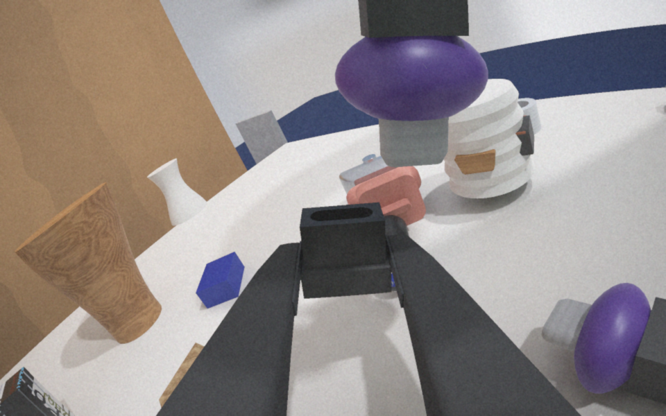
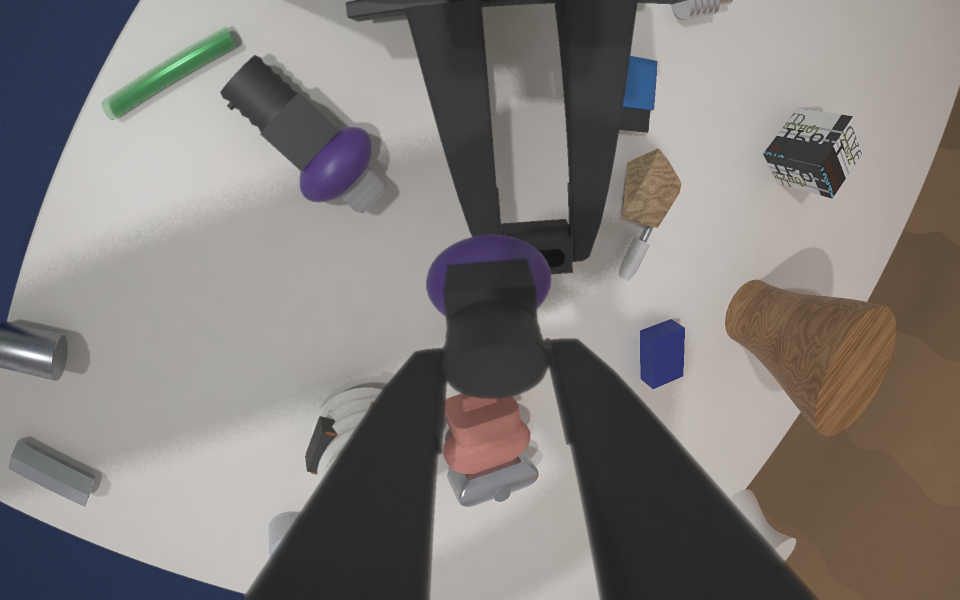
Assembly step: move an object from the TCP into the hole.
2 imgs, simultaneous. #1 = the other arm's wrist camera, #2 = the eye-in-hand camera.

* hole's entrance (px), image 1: (341, 214)
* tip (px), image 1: (414, 161)
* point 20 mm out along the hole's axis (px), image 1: (336, 146)
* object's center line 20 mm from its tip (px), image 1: (413, 83)
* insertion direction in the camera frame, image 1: [0.09, 0.90, 0.42]
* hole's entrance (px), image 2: (540, 259)
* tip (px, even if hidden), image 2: (486, 259)
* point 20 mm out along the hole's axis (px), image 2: (547, 280)
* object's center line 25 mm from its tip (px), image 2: (489, 284)
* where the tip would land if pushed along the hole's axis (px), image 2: (485, 243)
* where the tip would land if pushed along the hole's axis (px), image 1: (414, 220)

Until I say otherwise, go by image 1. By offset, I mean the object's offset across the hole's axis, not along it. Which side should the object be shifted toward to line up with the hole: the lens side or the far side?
the far side

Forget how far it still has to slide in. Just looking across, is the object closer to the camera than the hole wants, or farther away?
closer

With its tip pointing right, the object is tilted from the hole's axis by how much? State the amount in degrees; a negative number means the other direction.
0

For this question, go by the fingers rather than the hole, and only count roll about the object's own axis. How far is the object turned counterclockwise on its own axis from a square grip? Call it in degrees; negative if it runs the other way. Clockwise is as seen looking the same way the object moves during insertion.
0

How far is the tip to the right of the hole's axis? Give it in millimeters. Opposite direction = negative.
20

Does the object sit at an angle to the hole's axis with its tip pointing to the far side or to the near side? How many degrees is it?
3 degrees to the far side

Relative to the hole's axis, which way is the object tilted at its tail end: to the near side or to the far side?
near side
